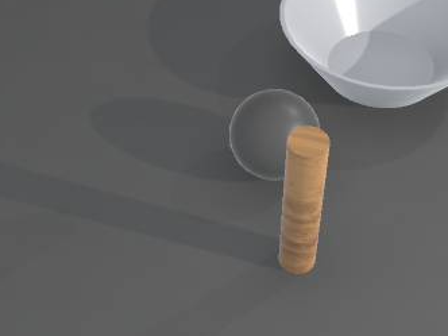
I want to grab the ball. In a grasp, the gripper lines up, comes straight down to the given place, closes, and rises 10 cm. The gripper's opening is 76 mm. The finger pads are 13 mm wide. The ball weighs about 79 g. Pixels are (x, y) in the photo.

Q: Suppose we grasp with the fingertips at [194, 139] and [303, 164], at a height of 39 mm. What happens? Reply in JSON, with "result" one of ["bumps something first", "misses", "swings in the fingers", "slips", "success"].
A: {"result": "slips"}
